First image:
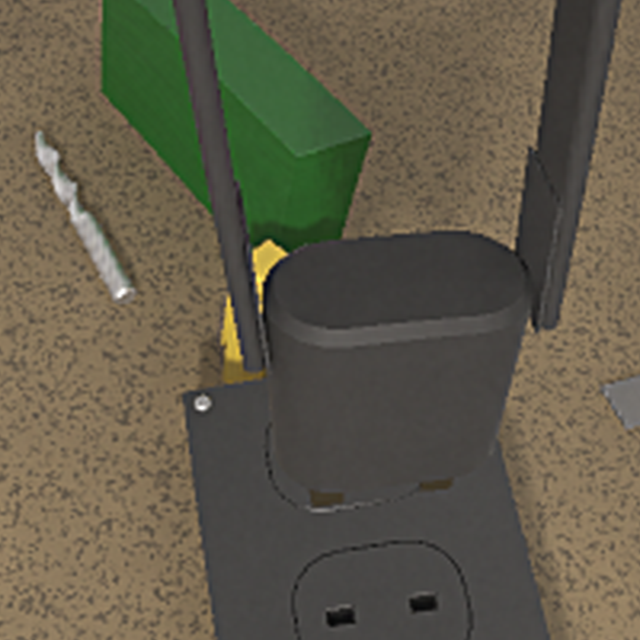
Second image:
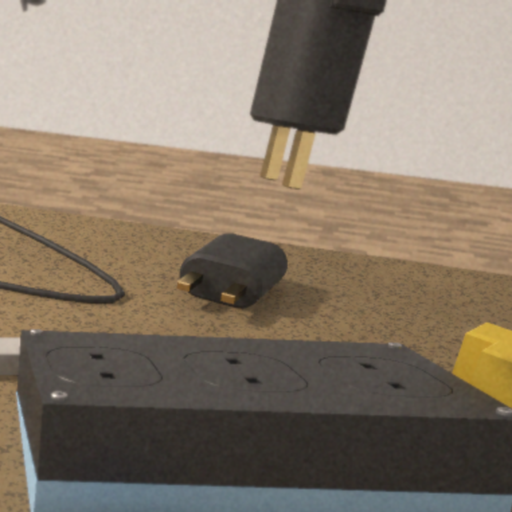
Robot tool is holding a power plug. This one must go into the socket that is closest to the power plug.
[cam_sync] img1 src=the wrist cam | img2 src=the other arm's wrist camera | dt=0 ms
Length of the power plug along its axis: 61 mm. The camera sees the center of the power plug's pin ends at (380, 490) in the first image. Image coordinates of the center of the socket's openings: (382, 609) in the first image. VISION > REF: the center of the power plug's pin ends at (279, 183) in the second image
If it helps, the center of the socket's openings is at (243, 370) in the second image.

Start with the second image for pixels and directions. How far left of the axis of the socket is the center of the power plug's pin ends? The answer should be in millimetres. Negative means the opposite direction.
-2.4

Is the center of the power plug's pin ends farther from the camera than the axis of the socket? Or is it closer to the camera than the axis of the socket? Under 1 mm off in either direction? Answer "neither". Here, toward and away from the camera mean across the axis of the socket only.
farther

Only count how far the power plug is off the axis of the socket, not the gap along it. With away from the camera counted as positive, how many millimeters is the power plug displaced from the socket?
3.8 mm

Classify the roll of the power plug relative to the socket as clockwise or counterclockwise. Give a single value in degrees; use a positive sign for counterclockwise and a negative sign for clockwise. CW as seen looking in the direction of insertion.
0

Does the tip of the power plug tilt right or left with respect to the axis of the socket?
left

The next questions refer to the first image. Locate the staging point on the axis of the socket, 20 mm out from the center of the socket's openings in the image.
(386, 581)

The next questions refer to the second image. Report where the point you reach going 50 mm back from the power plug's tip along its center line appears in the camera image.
(321, 17)

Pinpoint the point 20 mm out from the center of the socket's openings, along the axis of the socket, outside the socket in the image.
(252, 313)

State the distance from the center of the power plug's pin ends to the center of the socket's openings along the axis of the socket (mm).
62.6 mm

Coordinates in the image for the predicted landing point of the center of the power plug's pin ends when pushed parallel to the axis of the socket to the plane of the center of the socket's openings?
(251, 368)

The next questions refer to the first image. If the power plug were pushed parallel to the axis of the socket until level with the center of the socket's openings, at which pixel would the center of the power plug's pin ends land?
(369, 598)
